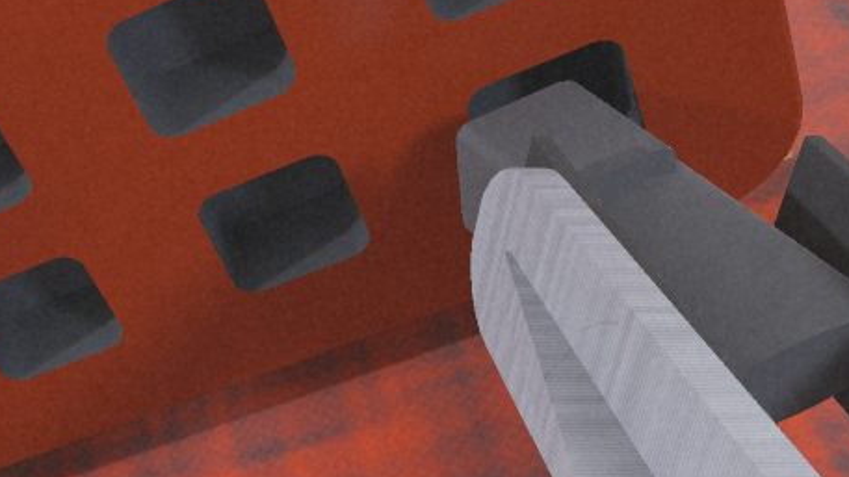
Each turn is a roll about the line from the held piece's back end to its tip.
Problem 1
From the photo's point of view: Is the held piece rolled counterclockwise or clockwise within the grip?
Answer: counterclockwise
